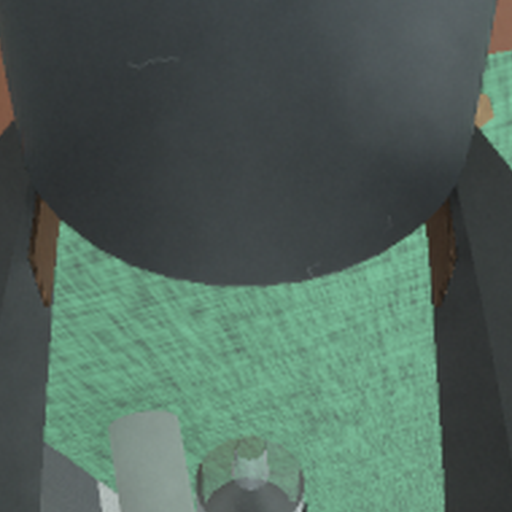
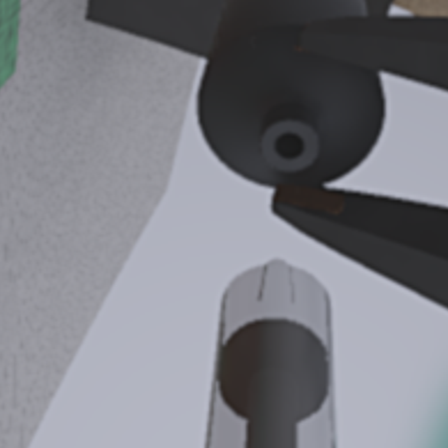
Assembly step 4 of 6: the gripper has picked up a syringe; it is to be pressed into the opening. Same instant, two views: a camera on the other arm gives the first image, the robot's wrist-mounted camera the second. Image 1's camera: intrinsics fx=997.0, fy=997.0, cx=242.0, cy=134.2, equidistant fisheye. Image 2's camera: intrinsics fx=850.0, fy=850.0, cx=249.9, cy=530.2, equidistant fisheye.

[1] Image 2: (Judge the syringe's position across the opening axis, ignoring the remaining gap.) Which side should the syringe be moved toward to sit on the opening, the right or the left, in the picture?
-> right

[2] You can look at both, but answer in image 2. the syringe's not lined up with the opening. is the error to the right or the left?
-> to the left
